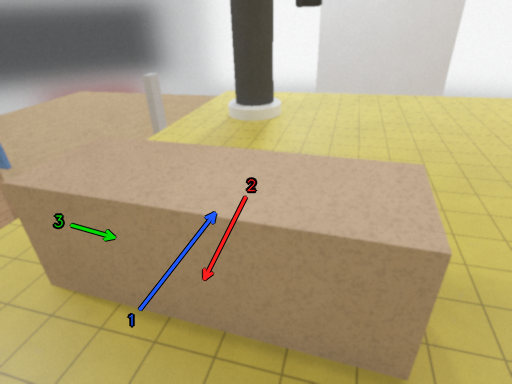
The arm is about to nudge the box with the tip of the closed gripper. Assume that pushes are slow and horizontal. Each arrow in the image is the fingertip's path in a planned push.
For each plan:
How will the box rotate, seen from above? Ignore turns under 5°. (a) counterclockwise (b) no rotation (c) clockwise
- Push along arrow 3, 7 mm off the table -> b
